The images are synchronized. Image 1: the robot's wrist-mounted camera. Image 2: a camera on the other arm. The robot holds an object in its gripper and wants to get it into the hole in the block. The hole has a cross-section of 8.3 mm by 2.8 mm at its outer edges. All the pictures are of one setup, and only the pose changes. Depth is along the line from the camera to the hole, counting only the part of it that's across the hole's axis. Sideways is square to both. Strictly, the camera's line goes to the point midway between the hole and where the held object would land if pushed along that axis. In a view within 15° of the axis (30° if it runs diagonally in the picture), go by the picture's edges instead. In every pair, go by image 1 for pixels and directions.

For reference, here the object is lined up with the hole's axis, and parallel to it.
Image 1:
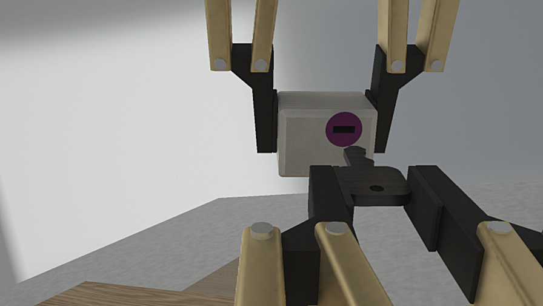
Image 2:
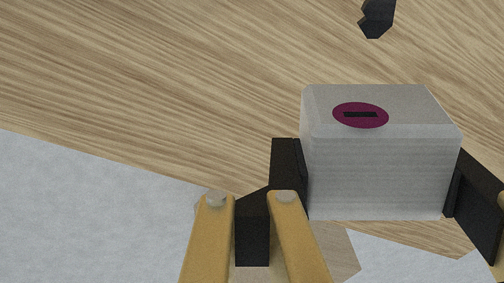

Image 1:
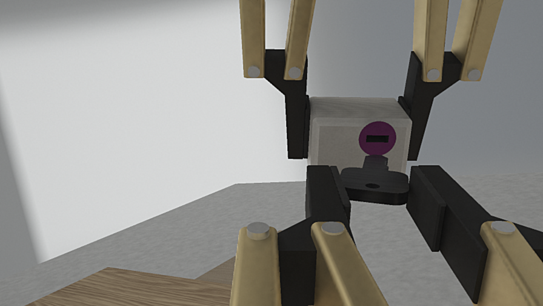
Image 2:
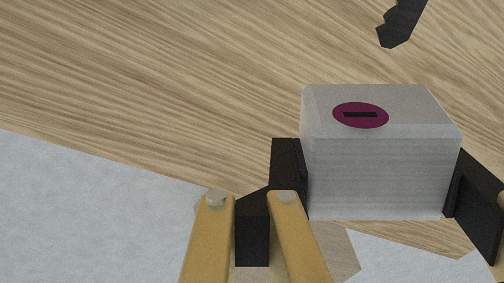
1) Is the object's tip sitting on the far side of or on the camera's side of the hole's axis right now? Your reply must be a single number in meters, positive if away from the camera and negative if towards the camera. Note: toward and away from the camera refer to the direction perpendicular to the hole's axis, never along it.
-0.0017
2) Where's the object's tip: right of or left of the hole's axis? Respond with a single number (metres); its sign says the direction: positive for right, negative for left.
-0.0029
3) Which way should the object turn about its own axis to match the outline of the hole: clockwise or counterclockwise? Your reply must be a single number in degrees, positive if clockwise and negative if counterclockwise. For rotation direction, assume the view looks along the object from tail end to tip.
0
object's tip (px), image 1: [377, 158]
